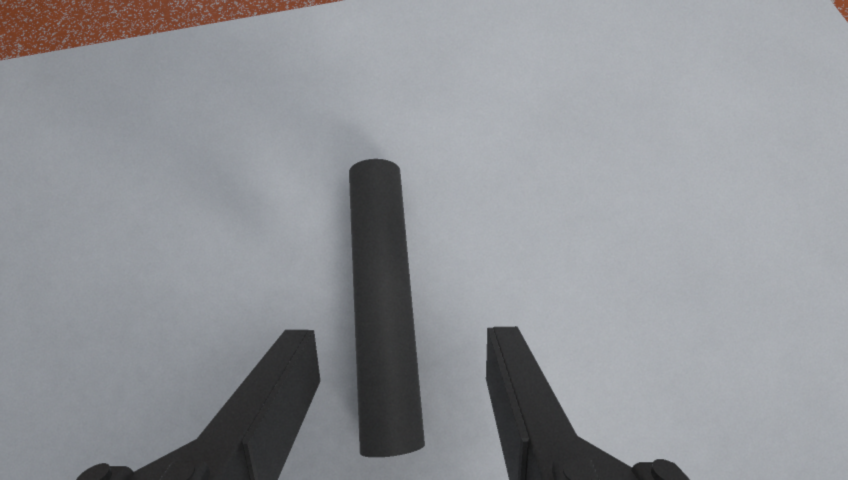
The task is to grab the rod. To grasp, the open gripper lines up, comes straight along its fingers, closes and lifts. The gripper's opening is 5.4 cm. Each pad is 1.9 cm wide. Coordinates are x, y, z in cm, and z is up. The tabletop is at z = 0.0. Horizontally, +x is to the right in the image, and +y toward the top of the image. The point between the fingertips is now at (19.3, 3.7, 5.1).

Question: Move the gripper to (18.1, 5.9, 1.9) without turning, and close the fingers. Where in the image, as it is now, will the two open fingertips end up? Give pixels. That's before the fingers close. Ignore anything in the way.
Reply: (318, 301) and (445, 299)

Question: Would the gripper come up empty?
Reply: No
